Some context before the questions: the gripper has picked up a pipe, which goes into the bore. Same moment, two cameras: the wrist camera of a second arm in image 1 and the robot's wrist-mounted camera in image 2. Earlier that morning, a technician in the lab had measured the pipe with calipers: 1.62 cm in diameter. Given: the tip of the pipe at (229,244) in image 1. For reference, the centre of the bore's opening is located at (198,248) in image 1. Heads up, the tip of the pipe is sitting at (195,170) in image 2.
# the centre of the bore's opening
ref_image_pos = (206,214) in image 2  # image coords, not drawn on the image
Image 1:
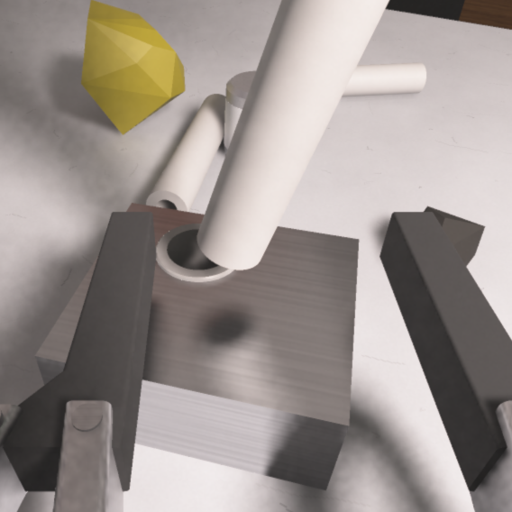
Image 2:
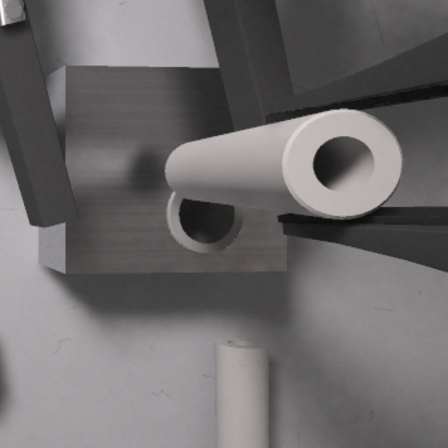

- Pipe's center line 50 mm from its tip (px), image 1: (317,38)
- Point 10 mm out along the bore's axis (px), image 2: (225,215)
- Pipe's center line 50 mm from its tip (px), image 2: (257,168)
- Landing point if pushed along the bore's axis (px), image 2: (171,172)
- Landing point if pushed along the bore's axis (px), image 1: (227,286)
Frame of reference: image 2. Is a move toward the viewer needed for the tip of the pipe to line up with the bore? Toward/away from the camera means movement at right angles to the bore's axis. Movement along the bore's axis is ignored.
No
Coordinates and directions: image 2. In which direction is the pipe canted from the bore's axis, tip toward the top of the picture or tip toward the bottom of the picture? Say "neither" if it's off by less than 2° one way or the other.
neither
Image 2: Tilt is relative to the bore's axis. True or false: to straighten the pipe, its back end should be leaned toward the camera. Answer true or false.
false
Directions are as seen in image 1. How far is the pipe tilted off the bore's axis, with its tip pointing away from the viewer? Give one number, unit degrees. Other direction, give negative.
3
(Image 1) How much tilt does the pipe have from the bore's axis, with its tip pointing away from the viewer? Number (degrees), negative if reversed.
3
